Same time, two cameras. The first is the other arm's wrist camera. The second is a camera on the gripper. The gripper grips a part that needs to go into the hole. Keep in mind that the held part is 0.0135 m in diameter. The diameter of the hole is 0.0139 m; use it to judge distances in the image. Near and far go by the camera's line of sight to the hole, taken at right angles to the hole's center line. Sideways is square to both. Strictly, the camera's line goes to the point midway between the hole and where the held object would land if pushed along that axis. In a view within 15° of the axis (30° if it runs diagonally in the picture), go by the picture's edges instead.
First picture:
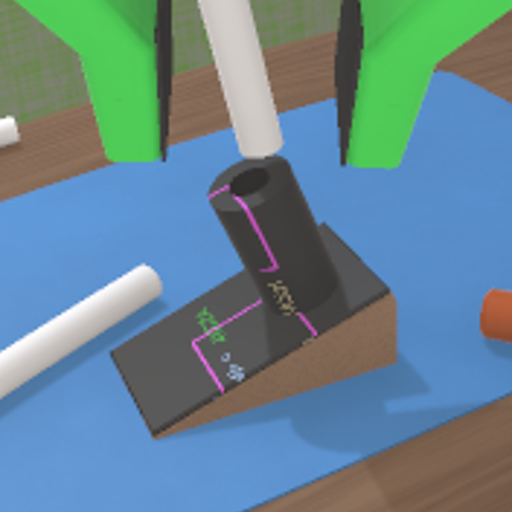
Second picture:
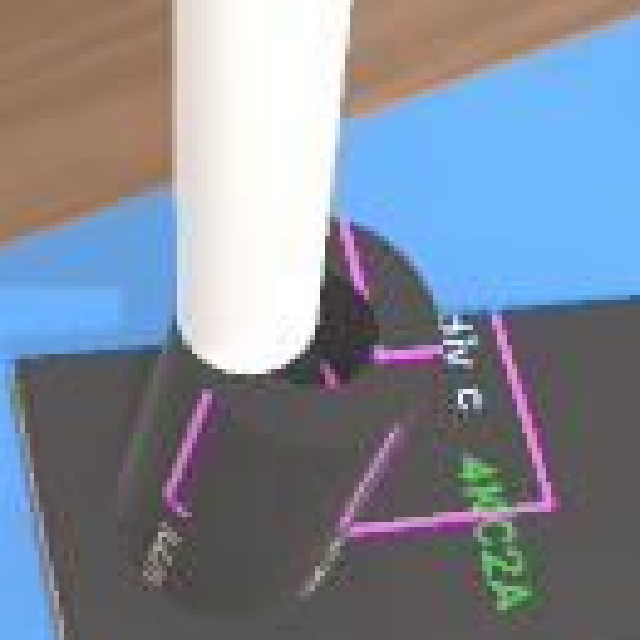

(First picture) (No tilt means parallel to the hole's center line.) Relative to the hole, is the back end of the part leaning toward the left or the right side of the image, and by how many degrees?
Toward the right side, 9 degrees

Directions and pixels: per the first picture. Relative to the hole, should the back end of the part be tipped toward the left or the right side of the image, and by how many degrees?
Toward the left side, 9 degrees

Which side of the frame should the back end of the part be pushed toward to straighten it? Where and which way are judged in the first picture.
Left

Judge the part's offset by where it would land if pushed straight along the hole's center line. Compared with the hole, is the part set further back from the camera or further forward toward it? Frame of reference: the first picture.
Further back

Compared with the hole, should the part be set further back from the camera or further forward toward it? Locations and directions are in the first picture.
Further forward

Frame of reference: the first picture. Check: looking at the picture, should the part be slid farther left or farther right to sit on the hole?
Farther left

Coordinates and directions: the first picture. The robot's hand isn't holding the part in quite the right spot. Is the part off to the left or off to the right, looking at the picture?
It's off to the right.
